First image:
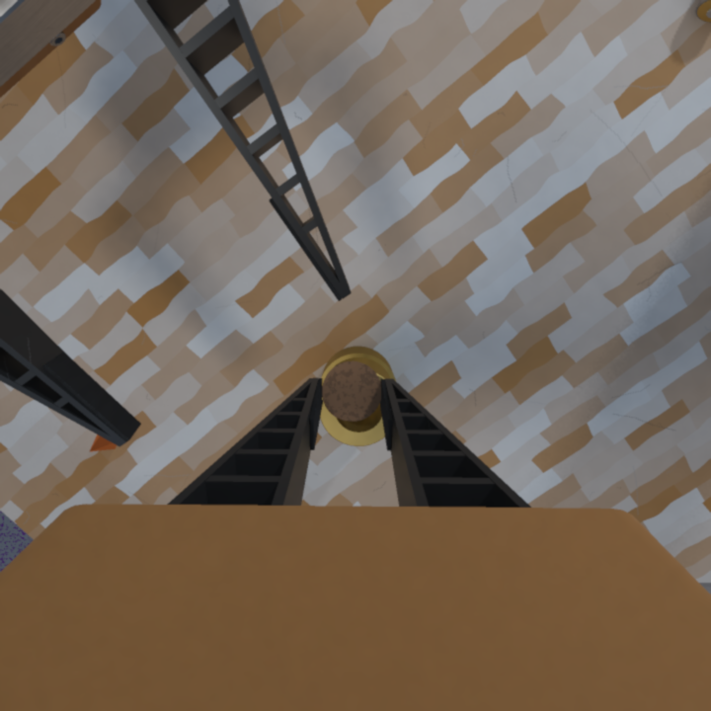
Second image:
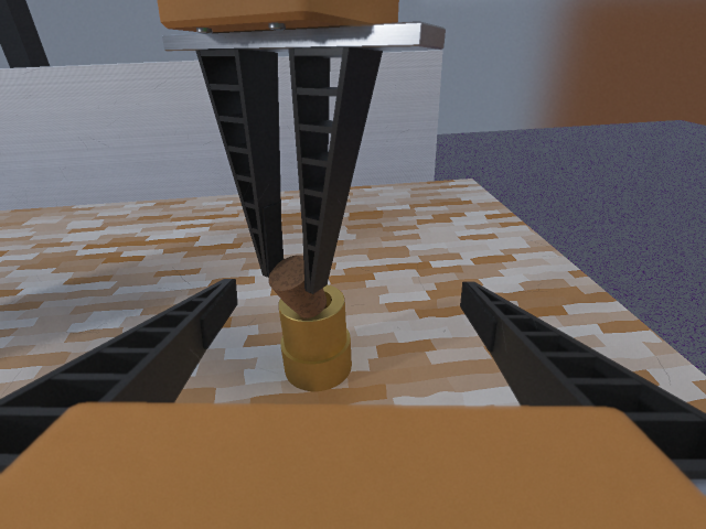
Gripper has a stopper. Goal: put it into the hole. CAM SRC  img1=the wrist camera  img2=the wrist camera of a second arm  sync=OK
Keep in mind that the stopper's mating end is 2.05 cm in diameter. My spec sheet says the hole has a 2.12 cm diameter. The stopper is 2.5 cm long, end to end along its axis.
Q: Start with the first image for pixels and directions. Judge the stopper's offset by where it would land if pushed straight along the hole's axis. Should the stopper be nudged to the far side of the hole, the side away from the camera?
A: Yes
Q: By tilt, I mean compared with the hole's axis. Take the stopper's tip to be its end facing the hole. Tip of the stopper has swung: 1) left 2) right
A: 1
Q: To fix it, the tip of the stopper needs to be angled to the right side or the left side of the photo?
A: It needs to be angled to the right side.
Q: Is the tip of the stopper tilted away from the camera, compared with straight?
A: Yes
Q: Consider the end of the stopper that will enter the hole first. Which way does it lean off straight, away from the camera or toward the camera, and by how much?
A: Away from the camera, 22.3°
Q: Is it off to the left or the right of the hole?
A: left
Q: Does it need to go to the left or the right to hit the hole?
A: right
